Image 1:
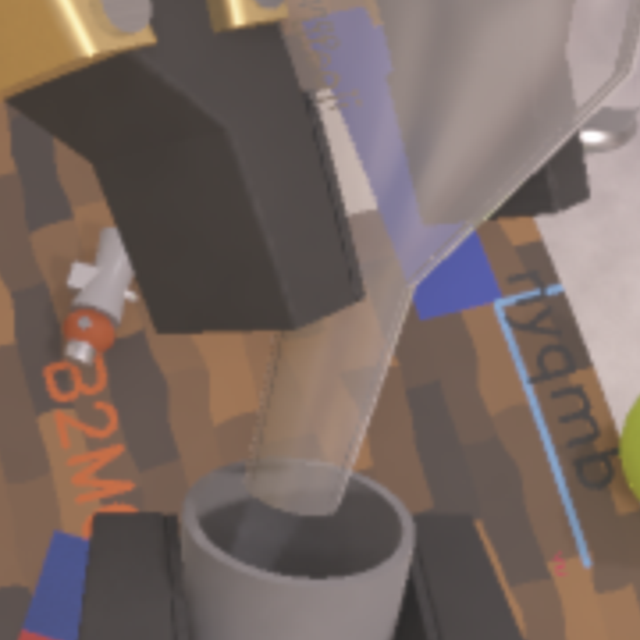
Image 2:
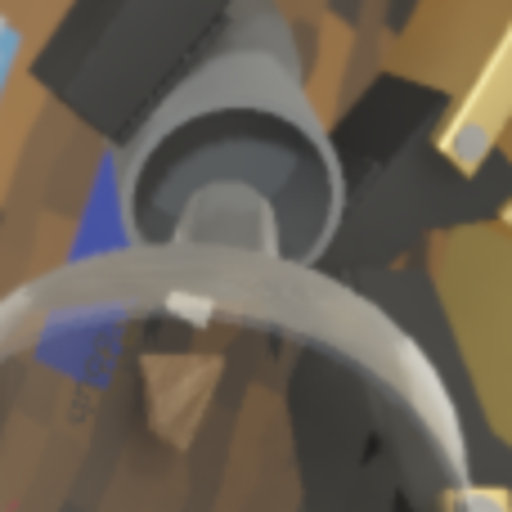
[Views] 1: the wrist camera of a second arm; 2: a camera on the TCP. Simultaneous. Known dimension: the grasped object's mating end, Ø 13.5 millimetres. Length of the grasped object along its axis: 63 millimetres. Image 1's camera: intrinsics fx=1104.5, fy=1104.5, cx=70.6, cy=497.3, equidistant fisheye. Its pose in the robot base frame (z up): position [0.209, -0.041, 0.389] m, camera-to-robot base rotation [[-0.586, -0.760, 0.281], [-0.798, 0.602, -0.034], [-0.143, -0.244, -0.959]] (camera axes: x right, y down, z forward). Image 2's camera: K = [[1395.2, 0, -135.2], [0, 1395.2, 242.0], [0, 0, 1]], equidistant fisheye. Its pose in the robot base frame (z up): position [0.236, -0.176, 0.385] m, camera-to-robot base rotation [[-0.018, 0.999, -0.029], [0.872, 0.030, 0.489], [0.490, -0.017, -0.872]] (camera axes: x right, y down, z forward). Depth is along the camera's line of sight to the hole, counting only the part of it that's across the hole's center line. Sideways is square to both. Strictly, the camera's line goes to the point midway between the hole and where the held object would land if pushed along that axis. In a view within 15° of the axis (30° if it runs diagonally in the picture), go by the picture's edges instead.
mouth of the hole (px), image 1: (299, 516)
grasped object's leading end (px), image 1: (291, 492)
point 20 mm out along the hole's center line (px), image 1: (322, 350)
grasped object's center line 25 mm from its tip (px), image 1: (350, 275)
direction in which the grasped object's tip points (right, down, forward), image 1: [-0.17, 0.89, 0.43]
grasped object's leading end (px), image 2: (227, 225)
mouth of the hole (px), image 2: (233, 202)
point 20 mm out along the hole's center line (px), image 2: (260, 288)
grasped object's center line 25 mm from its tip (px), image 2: (213, 330)
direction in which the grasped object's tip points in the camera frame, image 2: [0.28, -0.42, 0.86]
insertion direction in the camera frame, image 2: [0.09, -0.46, 0.88]
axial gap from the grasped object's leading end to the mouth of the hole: 2 mm
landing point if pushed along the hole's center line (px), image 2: (225, 217)
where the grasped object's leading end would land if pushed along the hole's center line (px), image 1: (289, 506)

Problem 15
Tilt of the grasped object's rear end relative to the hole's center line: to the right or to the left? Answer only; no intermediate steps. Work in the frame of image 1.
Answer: right

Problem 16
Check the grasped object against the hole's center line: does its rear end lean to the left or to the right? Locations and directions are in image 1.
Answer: right

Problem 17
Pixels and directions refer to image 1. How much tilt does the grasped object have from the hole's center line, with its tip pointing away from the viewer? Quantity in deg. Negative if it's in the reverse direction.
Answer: -8
